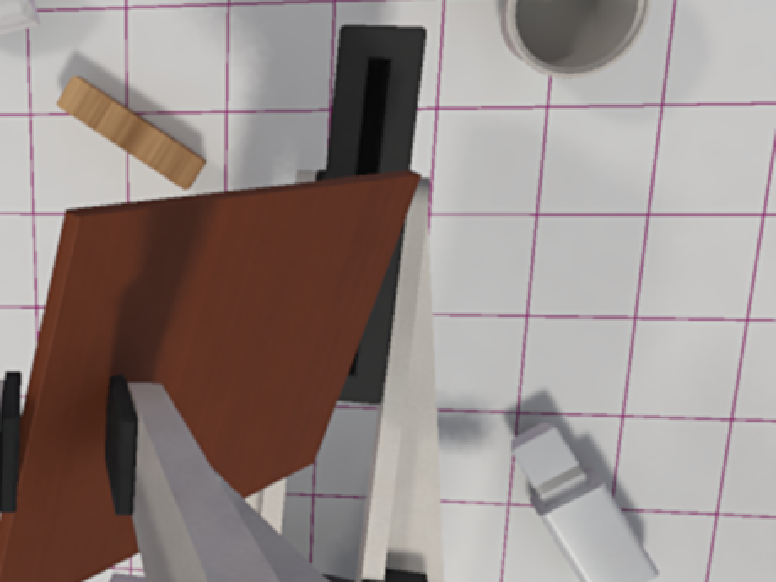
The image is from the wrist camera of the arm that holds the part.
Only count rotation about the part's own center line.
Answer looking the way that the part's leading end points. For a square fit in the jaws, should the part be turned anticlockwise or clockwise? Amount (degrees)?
anticlockwise, 13°

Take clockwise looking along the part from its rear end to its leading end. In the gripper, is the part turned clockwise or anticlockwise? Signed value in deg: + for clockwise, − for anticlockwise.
+13
